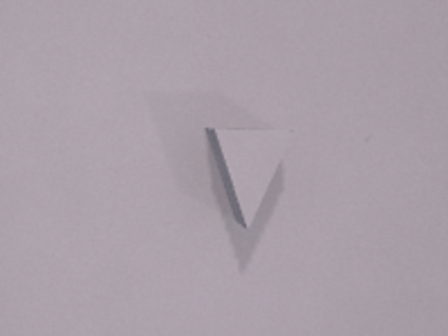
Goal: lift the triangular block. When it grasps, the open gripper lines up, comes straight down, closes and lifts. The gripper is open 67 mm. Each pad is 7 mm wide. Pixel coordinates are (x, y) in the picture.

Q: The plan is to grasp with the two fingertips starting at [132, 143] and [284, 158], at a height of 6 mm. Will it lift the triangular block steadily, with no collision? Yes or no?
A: Yes
